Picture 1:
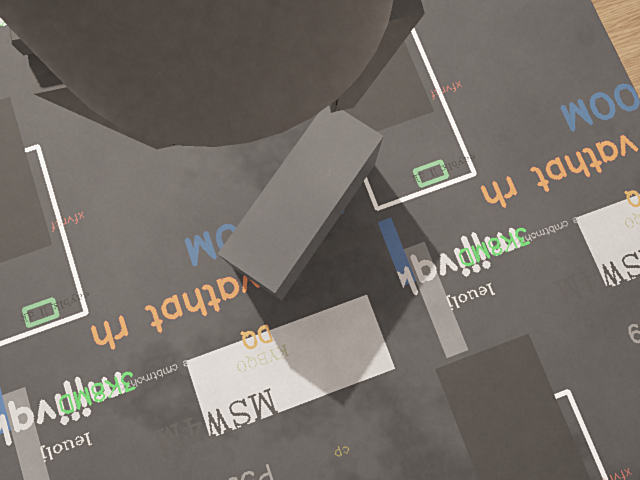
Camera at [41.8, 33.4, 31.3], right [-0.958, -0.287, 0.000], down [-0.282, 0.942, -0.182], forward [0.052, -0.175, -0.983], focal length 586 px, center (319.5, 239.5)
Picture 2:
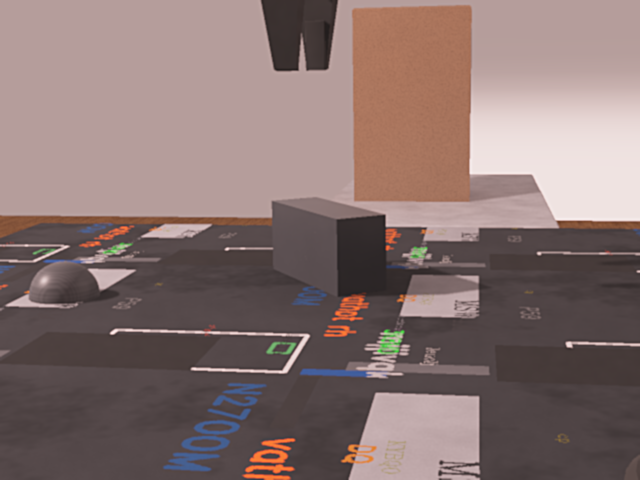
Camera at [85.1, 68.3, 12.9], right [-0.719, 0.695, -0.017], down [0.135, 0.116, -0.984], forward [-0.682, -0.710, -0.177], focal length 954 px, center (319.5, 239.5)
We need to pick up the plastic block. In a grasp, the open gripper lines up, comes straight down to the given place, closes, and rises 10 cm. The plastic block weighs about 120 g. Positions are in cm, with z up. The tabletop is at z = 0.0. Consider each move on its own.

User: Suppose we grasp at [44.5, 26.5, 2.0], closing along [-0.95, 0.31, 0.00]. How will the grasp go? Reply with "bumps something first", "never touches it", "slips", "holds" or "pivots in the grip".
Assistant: holds

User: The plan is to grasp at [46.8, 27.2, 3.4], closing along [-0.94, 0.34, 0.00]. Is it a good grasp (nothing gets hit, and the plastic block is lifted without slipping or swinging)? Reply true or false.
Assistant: false

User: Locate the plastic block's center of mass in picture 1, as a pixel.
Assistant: [303, 205]

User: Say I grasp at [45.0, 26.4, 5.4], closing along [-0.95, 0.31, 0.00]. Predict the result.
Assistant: The fingers miss it, and close on air.

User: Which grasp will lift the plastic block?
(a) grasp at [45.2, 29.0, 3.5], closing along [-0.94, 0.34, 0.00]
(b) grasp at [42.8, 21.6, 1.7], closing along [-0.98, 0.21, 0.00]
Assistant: (a)

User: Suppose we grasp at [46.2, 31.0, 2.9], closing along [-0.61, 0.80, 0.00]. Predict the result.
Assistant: It slips out as the fingers close.

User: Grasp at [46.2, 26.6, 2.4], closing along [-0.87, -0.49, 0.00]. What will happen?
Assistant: A finger hits the plastic block on the way in.
